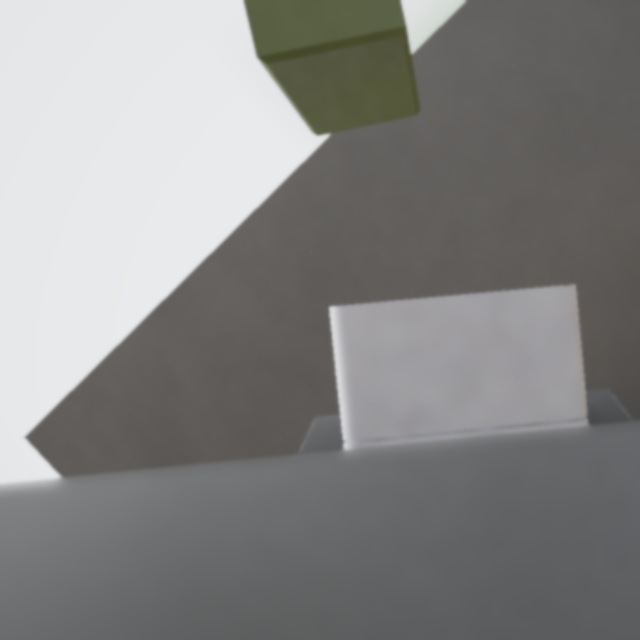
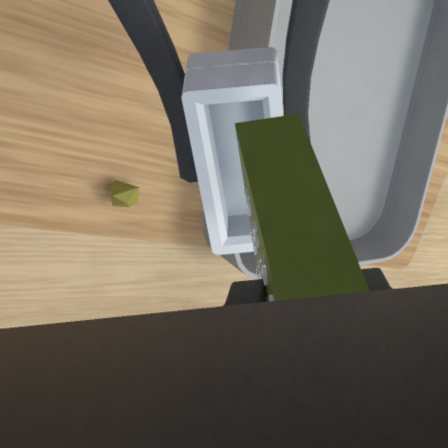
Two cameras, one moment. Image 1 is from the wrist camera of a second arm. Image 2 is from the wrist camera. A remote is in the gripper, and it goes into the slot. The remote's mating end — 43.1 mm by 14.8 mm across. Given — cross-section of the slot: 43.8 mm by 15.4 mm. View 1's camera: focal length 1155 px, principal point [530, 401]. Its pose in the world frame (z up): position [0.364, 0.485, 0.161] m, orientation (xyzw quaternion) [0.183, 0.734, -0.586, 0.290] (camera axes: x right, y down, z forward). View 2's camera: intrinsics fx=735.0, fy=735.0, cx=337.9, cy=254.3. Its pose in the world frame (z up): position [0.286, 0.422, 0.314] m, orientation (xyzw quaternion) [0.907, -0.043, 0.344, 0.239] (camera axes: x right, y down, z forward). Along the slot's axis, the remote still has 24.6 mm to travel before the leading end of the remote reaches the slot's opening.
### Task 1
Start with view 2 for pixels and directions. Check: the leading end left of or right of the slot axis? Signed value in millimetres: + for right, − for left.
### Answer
8.3
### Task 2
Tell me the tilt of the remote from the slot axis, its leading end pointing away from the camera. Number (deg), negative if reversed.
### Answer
1
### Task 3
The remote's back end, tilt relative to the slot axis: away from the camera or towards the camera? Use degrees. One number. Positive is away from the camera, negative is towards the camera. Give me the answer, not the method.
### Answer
-1
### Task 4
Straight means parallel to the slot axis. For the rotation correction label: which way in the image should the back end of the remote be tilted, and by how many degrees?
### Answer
Left, 7°
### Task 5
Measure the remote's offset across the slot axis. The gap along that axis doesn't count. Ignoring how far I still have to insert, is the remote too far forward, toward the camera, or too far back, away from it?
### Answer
It's too far forward.
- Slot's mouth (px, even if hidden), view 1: [454, 304]
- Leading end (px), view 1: [353, 94]
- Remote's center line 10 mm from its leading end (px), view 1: [333, 6]
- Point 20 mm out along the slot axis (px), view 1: [438, 141]
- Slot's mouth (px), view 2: [243, 176]
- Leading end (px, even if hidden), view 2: [276, 195]
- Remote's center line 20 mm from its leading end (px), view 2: [289, 243]
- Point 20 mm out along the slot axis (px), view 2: [243, 218]
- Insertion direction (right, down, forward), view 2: [-0.10, -0.62, 0.78]
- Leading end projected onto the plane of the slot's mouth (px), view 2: [273, 144]
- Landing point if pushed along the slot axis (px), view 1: [374, 308]
